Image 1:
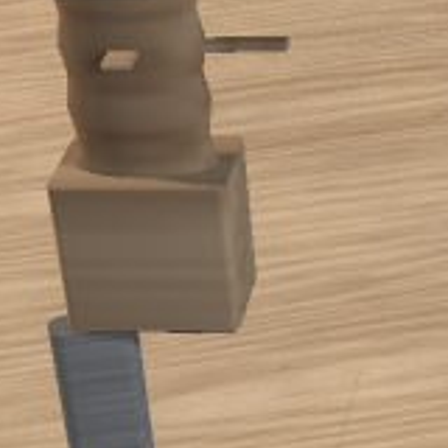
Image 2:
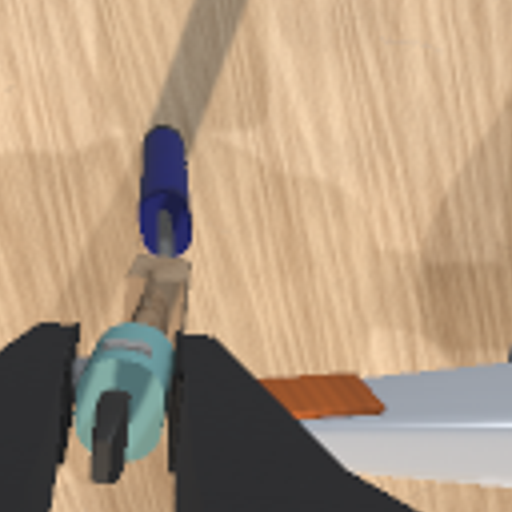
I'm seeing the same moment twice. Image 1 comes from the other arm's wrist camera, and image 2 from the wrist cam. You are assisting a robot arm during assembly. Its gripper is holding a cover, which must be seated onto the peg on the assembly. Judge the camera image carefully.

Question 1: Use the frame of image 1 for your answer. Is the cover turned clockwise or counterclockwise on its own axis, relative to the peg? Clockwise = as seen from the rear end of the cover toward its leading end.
clockwise
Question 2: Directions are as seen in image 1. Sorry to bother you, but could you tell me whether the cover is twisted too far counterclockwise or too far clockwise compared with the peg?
Clockwise
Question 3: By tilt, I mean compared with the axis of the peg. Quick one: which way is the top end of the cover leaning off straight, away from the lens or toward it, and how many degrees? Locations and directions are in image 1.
Away from the lens, 7°
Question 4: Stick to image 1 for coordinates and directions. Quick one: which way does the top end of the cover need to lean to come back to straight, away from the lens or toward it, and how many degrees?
Toward the lens, 7°
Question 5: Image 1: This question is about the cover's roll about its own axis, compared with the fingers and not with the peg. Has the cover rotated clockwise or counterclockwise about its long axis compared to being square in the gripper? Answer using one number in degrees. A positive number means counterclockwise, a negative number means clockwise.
0
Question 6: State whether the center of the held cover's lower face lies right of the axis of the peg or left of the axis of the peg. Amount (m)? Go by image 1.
0.0046 m right
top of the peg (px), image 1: [92, 322]
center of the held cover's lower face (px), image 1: [165, 305]
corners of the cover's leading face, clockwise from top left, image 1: [95, 276], [258, 277], [239, 335], [68, 333]
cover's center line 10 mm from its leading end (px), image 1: [146, 157]
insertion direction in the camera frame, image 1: [0.03, 0.75, 0.66]
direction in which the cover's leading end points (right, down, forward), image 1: [0.06, 0.82, 0.57]
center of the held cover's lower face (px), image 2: [161, 294]
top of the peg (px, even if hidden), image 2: [166, 326]
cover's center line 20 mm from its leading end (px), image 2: [141, 350]
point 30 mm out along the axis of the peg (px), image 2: [167, 414]
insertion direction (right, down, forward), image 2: [-0.04, -0.29, 0.96]
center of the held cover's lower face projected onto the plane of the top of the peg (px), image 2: [161, 293]
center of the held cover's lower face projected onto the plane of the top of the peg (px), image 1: [166, 314]
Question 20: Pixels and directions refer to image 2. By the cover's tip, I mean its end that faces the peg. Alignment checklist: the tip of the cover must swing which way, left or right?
left
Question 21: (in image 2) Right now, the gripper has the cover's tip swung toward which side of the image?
Right
